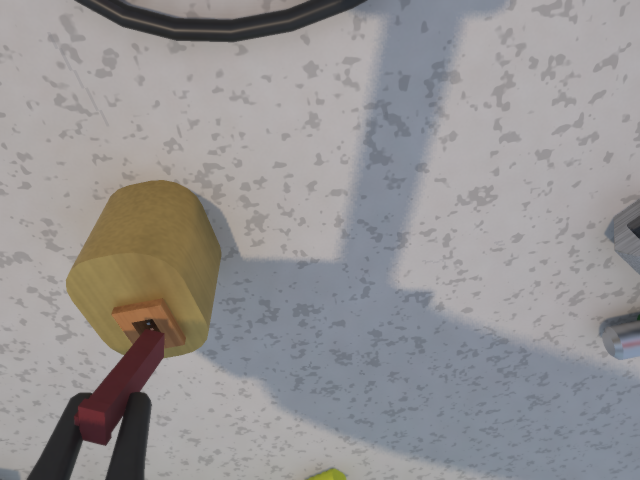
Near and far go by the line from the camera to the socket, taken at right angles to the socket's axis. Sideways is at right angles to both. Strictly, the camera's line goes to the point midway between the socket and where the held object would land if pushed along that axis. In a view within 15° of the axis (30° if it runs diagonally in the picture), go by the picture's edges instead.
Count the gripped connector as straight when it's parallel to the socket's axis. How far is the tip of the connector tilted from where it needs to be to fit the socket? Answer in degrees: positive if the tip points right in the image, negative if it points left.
+16°

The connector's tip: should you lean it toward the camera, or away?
toward

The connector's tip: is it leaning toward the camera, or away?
away

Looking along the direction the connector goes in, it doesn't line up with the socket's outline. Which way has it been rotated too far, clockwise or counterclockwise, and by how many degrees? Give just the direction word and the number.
clockwise 21

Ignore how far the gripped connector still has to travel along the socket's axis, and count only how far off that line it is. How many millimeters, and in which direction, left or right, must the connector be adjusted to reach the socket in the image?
2.1 mm, left

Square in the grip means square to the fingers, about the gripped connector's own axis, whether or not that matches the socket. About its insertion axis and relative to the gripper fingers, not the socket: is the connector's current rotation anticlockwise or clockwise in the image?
clockwise

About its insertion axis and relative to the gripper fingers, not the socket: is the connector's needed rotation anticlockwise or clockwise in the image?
anticlockwise

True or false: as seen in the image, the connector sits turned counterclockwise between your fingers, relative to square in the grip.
False
